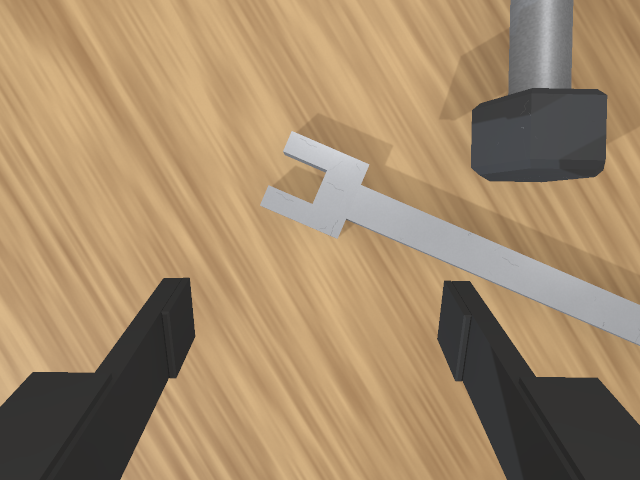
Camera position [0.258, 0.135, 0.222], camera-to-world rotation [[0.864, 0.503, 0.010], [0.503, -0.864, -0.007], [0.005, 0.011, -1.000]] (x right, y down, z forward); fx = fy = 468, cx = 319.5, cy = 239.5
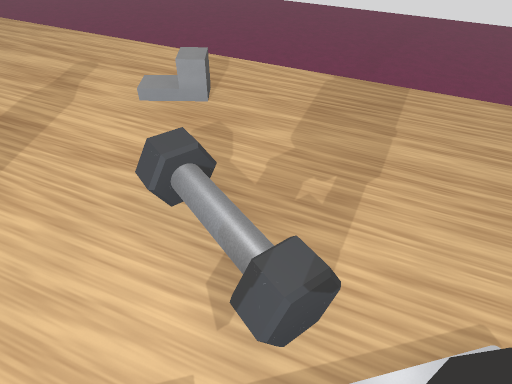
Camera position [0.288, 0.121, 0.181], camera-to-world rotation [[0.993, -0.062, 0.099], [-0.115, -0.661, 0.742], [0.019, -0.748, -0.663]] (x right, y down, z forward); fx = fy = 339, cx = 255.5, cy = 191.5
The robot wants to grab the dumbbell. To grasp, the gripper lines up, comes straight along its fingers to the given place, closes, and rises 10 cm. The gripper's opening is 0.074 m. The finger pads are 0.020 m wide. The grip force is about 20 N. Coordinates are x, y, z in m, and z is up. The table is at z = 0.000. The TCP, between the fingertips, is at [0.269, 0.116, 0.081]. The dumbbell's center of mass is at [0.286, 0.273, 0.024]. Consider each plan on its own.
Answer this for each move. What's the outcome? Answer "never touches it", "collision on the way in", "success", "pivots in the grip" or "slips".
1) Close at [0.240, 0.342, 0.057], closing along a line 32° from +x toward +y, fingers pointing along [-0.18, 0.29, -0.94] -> never touches it
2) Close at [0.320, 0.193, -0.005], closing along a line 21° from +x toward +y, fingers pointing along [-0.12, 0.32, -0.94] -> collision on the way in
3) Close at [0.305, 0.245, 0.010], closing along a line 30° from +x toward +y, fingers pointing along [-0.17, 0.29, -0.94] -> success
